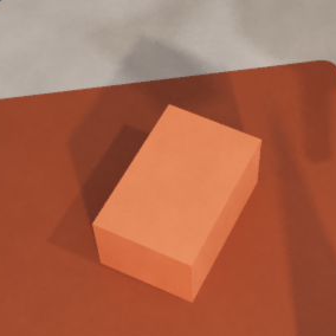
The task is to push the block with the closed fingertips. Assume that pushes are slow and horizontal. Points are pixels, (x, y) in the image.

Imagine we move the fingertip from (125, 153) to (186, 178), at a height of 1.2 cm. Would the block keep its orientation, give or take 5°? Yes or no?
No
